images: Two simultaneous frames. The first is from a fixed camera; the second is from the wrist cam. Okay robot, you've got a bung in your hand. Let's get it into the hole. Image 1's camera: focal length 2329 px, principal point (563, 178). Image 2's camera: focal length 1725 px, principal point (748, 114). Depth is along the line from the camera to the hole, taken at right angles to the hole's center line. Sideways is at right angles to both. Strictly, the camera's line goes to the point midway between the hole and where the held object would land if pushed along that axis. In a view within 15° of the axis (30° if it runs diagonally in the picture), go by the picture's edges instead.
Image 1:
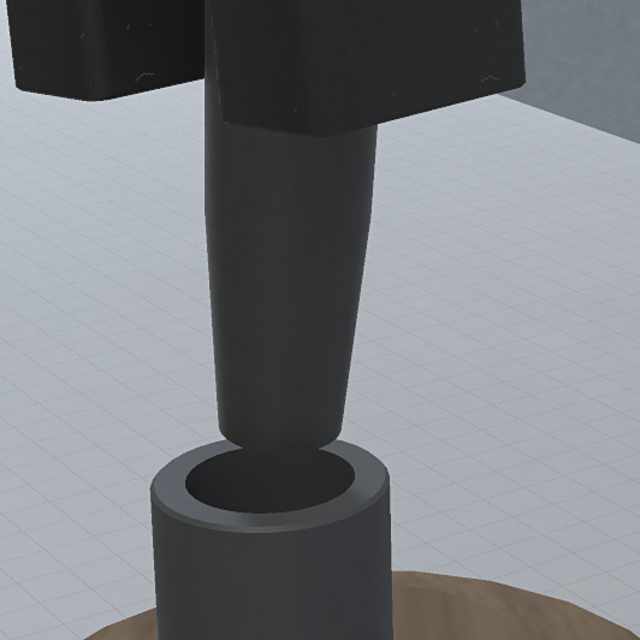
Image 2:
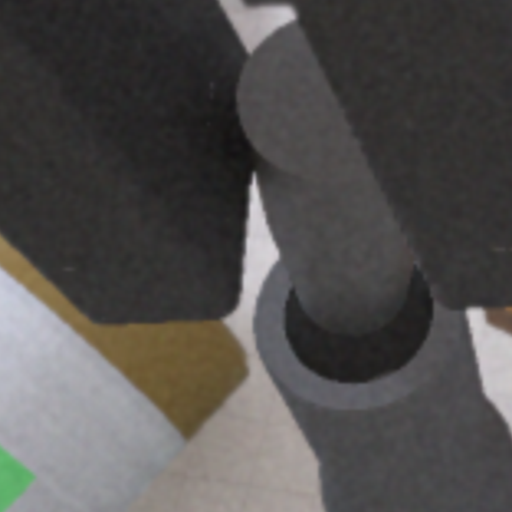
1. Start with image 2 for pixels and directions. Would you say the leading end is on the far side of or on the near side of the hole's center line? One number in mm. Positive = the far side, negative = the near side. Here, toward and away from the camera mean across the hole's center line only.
+1
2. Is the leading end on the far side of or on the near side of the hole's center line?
far side
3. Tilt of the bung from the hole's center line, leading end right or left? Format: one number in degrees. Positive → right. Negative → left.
-5
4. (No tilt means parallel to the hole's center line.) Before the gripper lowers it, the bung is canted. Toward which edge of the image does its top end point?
Right
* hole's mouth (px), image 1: (270, 478)
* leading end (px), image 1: (280, 425)
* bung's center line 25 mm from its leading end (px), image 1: (289, 169)
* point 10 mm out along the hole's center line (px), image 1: (266, 375)
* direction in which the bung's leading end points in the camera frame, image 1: [-0.08, 0.93, 0.35]
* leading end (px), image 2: (353, 283)
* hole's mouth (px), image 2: (358, 312)
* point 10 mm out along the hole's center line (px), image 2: (345, 277)
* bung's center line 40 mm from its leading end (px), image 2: (337, 108)
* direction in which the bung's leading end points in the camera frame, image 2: [-0.17, 0.44, 0.88]
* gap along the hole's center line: 5 mm
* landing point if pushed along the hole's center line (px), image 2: (359, 299)
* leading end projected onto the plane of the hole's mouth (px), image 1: (282, 473)
